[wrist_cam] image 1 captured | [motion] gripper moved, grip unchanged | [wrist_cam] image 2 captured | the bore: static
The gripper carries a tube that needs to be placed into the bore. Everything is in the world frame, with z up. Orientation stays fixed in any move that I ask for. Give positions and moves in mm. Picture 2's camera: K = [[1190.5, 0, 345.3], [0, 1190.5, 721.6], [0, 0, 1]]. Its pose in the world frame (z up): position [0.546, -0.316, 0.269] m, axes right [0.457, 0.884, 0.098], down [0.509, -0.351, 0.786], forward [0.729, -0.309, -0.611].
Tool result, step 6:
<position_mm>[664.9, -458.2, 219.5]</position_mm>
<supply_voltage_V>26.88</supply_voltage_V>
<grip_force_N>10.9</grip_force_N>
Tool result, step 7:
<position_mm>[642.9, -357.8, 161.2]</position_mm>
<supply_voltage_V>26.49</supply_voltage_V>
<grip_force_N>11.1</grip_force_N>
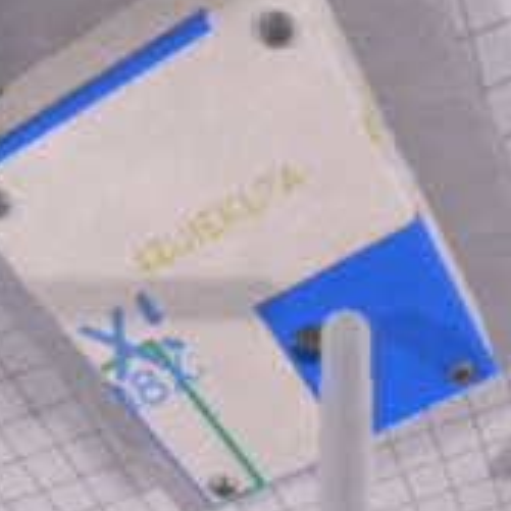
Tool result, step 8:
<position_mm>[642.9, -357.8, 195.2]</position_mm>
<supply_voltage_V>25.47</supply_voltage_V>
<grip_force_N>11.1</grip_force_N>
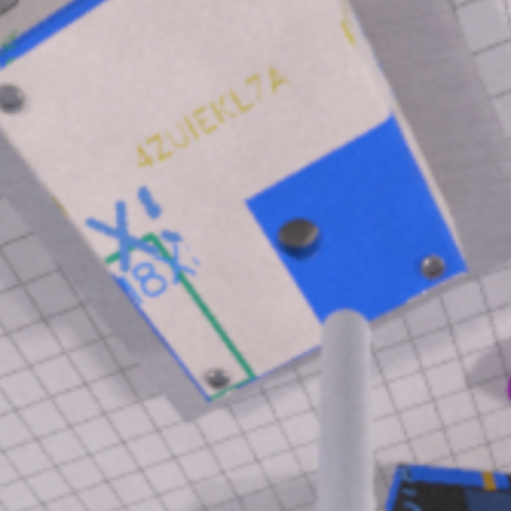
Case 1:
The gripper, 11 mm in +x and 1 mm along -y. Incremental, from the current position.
[11.0, -1.0, 0.0]
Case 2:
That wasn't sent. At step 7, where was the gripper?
[642.9, -357.8, 161.2]
